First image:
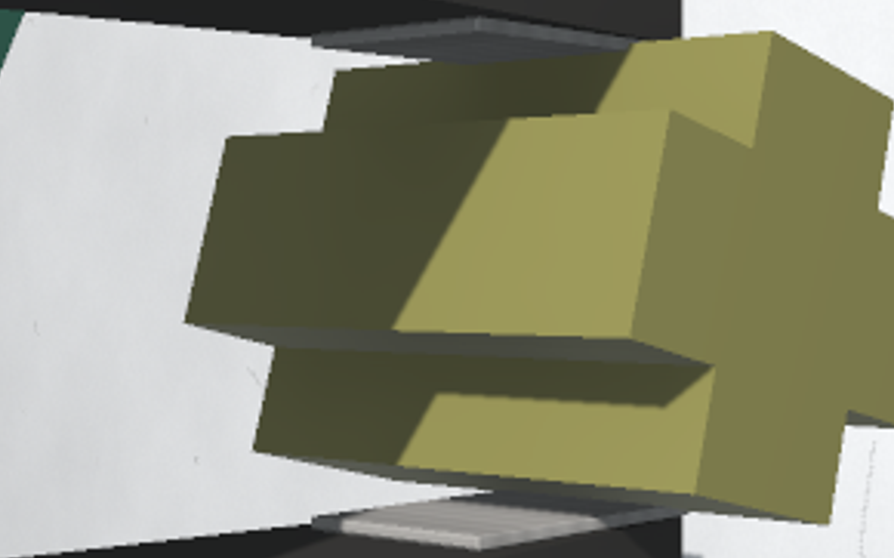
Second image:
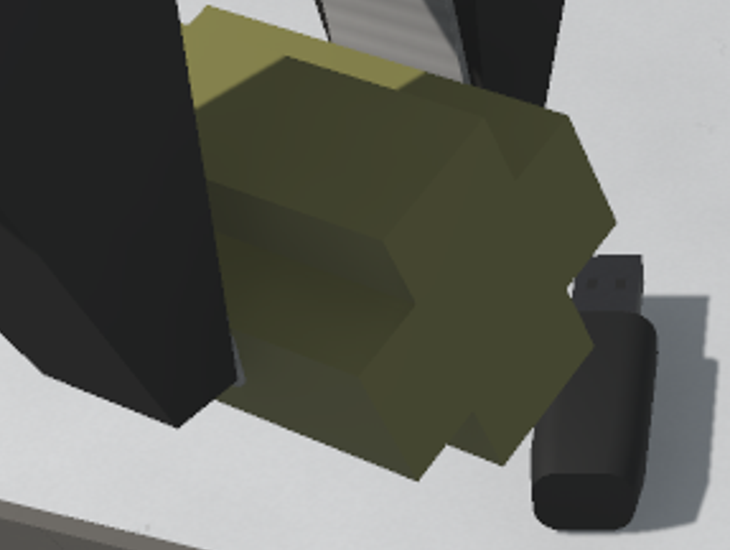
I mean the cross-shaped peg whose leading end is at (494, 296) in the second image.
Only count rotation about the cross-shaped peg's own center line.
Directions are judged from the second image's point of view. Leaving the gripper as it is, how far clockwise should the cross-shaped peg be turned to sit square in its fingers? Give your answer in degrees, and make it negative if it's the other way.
14.6
